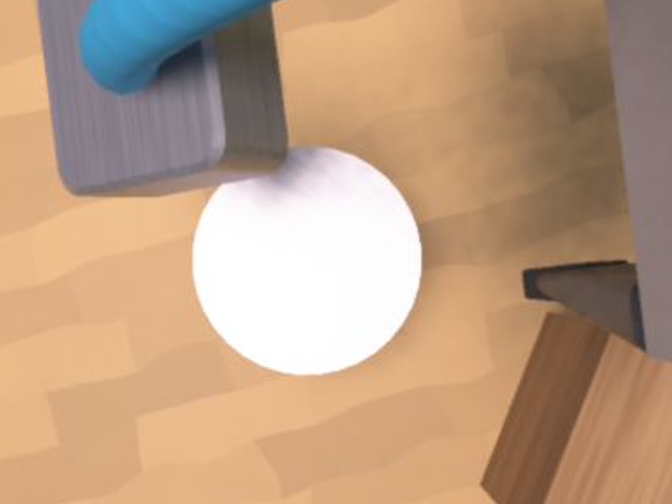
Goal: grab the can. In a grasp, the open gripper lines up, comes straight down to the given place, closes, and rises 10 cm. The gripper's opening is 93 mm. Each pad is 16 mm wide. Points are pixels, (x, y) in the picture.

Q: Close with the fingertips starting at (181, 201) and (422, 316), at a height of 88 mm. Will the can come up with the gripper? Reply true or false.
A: true
